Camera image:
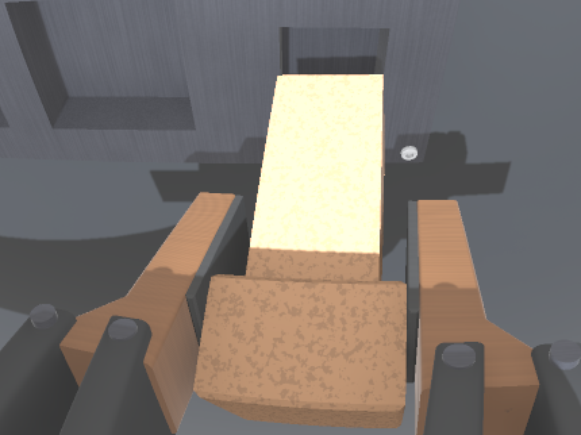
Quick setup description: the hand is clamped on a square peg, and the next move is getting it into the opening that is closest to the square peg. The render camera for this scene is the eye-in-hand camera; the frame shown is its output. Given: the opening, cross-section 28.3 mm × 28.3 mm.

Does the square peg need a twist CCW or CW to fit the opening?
It needs a 7° twist CW.
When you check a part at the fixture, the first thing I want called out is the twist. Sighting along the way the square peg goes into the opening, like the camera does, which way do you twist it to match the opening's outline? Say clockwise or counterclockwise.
clockwise
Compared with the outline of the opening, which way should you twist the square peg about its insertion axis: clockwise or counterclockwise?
Twist it clockwise.
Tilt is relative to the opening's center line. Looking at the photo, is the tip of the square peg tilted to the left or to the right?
To the right.
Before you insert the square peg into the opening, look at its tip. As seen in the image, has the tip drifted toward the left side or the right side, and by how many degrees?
The right side, 7 degrees
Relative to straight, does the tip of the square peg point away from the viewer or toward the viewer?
toward
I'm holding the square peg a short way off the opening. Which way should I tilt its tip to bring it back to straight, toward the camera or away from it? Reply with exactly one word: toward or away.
away
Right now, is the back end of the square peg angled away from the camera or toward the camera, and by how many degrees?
Away from the camera, 7 degrees
